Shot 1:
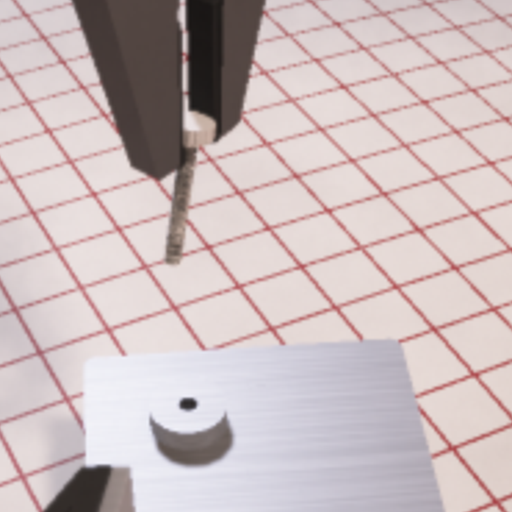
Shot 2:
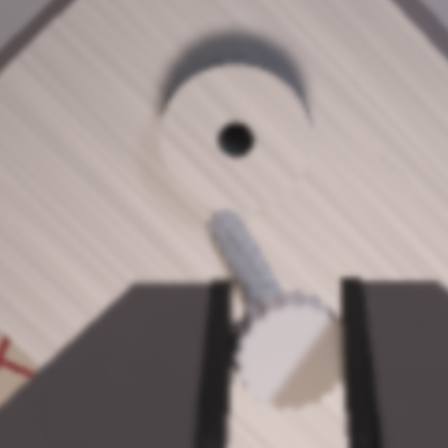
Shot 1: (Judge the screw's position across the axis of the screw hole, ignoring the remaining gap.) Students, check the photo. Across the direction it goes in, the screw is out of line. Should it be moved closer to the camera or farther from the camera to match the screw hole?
Closer
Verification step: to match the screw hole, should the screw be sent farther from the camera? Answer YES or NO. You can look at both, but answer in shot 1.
NO
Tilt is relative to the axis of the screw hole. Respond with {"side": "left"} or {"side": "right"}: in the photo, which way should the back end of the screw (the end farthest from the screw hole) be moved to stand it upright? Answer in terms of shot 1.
{"side": "left"}
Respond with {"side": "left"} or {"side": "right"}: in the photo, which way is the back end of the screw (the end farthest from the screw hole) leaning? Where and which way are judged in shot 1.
{"side": "right"}
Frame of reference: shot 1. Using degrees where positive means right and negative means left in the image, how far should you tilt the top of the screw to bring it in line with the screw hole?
-9°
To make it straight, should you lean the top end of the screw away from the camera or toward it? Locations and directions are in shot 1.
toward
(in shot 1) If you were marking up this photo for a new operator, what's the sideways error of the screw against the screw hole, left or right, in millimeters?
Left, 2.2 mm
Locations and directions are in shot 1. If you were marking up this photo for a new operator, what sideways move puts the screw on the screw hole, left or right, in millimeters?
Right, 2.2 mm
